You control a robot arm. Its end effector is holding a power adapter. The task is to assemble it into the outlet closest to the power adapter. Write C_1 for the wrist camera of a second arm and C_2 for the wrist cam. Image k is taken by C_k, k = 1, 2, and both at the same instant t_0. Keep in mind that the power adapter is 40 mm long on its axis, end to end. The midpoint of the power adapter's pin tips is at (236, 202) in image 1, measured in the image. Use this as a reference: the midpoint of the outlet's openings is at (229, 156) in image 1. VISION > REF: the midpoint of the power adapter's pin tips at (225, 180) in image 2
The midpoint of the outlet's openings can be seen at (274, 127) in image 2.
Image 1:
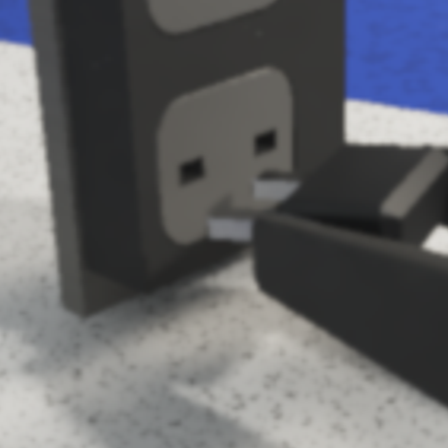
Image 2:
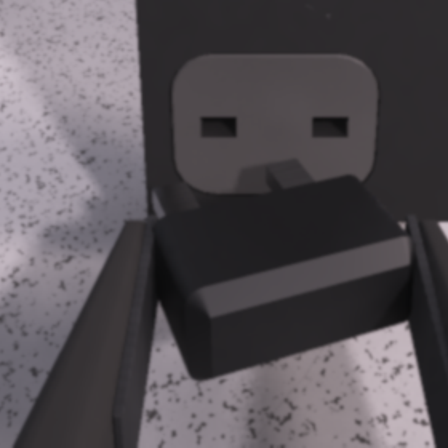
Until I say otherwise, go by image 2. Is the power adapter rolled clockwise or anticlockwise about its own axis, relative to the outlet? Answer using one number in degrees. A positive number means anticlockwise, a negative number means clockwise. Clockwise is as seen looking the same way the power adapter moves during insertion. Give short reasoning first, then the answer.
Across its leading end, its midline runs from (152, 196) to (295, 165)
Matched to the outlet, that would run from (152, 196) to (295, 165)
So it's rolled about 0°
=> 0
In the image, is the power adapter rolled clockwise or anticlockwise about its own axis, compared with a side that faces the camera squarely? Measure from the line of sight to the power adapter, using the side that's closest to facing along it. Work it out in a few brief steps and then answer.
Across its leading end, its midline runs from (152, 196) to (295, 165)
Square to the camera, that would run from (161, 223) to (288, 138)
So it's rolled about 26° clockwise
=> Clockwise
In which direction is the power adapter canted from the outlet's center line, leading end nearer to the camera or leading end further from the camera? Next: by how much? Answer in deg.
Further, 4°
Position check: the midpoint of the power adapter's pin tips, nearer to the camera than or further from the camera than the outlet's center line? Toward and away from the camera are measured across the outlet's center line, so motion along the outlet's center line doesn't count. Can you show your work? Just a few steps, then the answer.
Image 2: leading end at (225, 180), outlet at (274, 127)
Image 1: leading end at (236, 202), outlet at (229, 156)
Let g be the gap along the axis, d the offset away from image 2's camera, and s the offset to the right in image 2
s ≈ -9.3 mm
In image 2 it looks 9.5 mm out along the axis: 0.54 g + 0.84 d + 0.04 s = 9.5
In image 1 it looks 8.4 mm across the axis (down is positive): 0.89 d - 0.46 s = 8.4
Solving: g = 11.1 mm, d = 4.6 mm
=> Further
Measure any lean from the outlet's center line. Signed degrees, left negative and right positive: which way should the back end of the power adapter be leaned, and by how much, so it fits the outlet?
-21°
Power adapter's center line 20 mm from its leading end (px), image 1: (328, 208)
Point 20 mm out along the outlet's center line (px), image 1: (299, 178)
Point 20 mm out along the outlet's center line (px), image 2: (276, 189)
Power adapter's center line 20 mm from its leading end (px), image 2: (264, 241)
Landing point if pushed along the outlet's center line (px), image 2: (227, 146)
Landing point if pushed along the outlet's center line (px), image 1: (198, 189)
